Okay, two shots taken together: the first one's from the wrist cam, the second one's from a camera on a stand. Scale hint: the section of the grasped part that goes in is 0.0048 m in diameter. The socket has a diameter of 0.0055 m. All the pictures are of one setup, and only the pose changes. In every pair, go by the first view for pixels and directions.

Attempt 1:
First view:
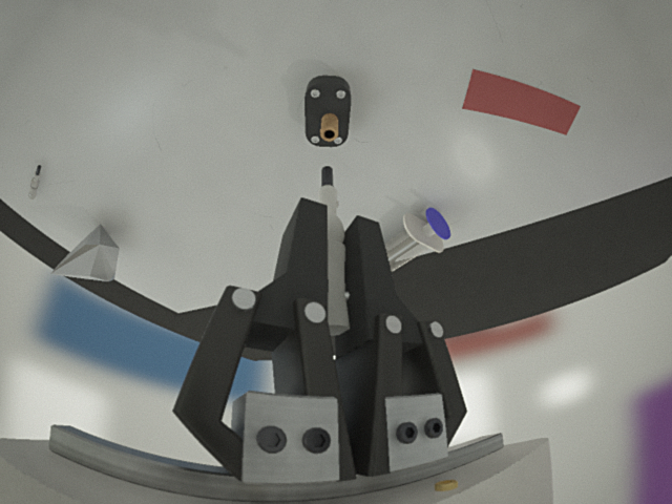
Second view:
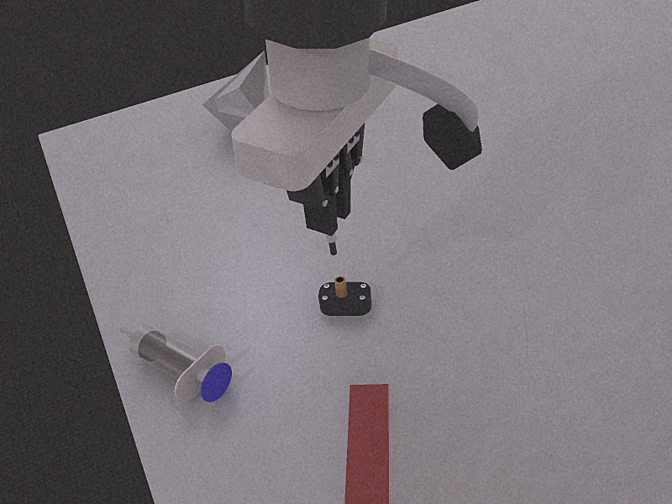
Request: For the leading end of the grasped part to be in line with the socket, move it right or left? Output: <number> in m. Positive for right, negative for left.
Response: 0.0005
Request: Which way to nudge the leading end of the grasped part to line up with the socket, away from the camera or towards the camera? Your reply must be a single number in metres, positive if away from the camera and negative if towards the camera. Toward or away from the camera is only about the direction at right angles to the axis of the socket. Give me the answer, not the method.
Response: -0.0019
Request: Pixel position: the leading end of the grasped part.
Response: [327, 169]
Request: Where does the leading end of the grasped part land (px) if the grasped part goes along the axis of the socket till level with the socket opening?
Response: [328, 137]
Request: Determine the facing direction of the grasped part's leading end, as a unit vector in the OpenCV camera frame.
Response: [-0.02, -0.84, 0.55]

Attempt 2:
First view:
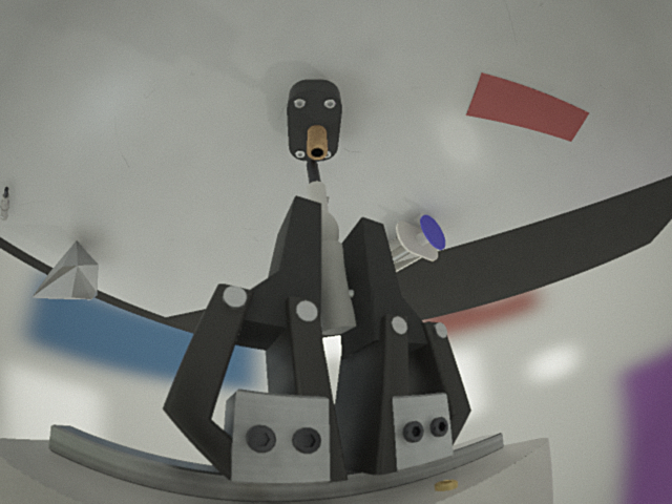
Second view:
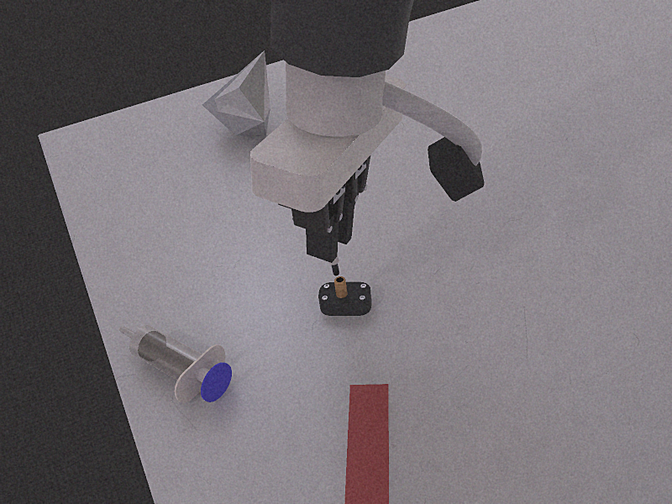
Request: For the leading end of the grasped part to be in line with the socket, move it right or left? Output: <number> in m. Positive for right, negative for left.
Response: 0.0023
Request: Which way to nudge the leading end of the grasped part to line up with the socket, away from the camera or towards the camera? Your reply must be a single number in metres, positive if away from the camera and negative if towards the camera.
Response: -0.0022
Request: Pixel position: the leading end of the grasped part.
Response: [311, 163]
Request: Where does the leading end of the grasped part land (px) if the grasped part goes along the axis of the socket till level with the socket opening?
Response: [311, 156]
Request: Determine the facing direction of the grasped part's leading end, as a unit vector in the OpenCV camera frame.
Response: [-0.16, -0.87, 0.46]

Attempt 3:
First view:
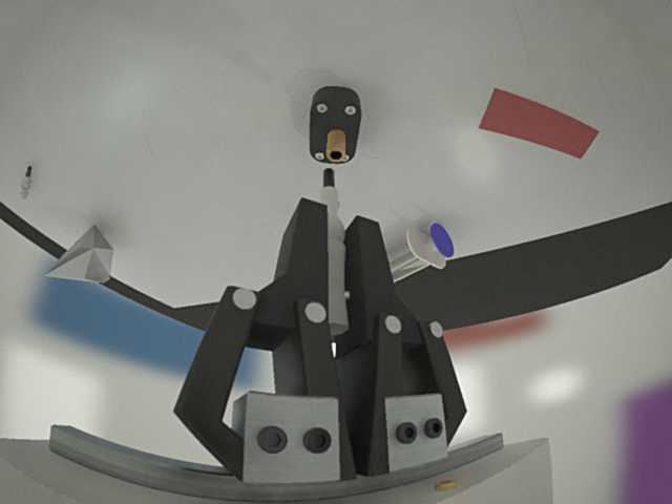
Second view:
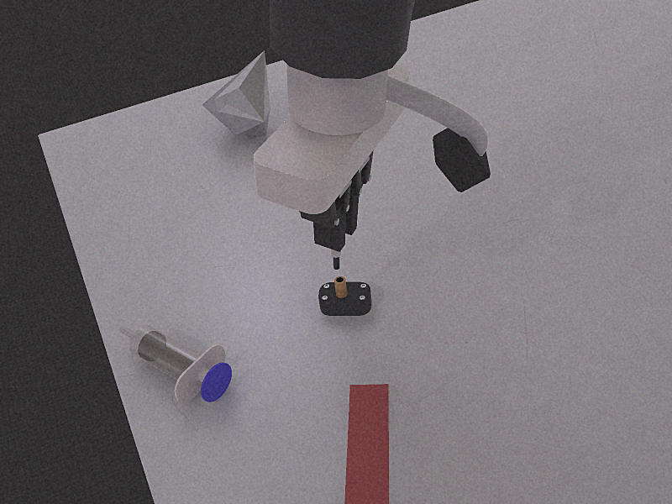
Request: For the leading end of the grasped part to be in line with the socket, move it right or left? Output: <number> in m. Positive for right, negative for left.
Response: 0.0028
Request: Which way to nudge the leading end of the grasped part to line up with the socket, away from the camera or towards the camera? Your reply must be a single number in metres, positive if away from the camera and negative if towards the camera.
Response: -0.0015
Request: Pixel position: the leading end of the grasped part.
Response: [328, 172]
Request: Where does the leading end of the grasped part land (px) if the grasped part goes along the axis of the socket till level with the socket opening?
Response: [329, 157]
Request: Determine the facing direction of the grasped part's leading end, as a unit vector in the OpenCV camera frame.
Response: [-0.01, -0.82, 0.58]

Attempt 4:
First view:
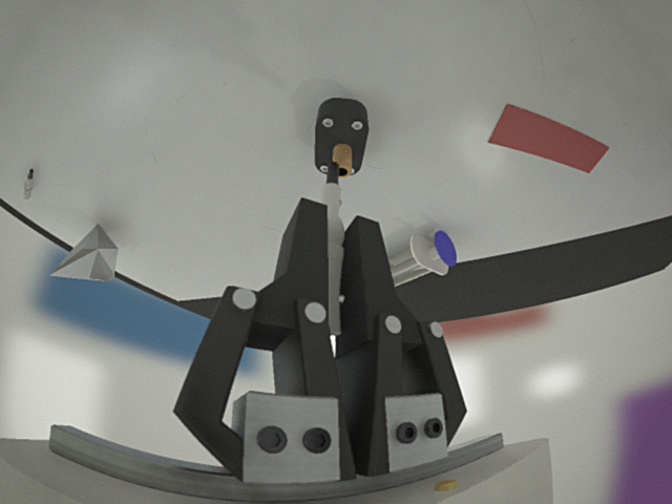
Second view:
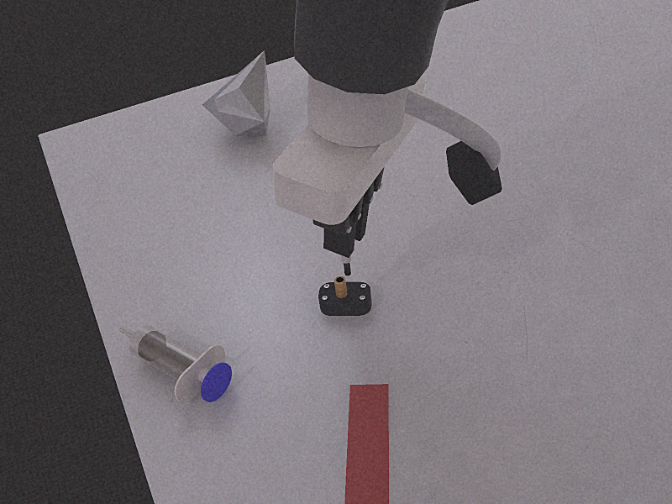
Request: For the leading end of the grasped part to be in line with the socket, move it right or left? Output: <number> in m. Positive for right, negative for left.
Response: 0.0036
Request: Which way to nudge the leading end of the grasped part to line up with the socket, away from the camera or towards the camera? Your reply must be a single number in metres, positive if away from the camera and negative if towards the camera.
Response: 0.0061
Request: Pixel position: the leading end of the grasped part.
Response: [333, 165]
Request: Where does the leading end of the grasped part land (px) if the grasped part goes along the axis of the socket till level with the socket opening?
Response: [333, 161]
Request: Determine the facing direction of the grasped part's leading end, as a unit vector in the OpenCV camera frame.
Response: [0.05, -0.88, 0.48]

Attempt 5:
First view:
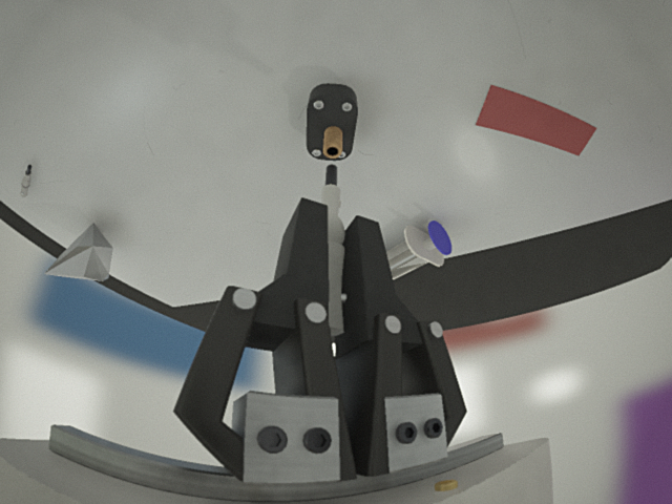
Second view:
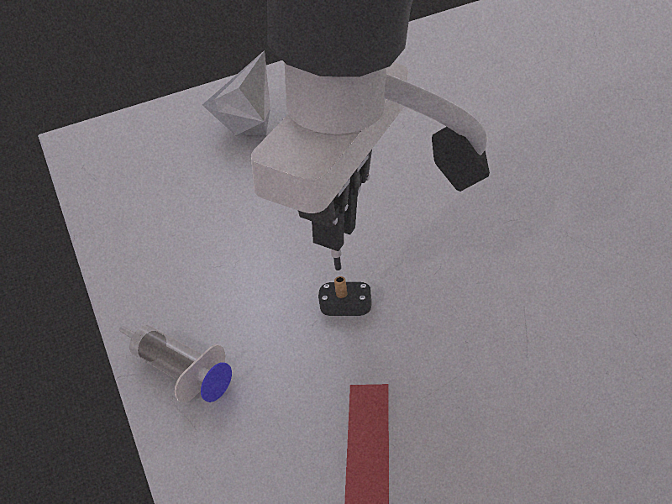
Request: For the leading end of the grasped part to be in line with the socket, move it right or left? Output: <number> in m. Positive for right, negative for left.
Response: 0.0000
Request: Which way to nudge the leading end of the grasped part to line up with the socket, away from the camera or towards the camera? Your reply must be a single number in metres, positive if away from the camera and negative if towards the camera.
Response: 0.0000
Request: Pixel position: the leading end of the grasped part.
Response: [331, 168]
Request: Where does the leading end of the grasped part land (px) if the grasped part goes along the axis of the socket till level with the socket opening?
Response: [332, 151]
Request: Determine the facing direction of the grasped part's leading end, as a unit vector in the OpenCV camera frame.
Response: [0.03, -0.85, 0.52]
